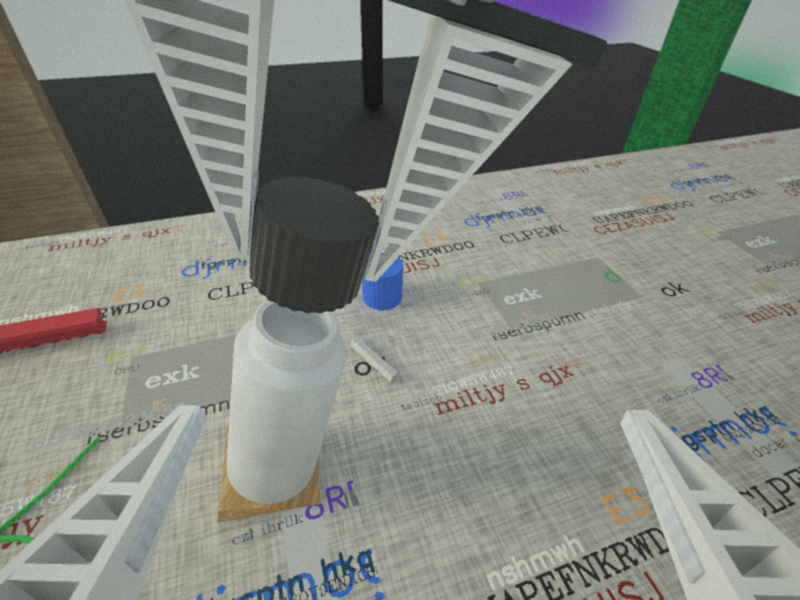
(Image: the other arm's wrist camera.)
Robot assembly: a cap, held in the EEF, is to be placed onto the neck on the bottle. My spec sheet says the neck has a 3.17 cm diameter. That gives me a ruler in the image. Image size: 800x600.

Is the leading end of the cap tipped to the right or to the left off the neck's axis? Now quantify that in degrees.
Left, 1°
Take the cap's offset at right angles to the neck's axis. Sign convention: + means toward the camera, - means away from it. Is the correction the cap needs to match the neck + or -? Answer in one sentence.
The correction is -.
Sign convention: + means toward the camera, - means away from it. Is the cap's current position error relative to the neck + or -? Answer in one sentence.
The error is +.
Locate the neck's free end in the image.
(297, 320)
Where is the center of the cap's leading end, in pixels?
(306, 276)
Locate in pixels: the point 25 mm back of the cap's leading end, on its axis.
(319, 212)
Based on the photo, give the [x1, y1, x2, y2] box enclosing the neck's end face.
[255, 294, 337, 350]
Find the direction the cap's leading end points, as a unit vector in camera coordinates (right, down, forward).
[-0.28, 0.75, 0.60]
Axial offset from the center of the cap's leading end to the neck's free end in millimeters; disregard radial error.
24.9 mm
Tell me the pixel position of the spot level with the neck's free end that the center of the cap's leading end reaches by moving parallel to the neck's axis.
(296, 328)
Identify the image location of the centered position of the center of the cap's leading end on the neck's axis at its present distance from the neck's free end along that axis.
(306, 269)
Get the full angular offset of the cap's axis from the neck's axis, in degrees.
1°
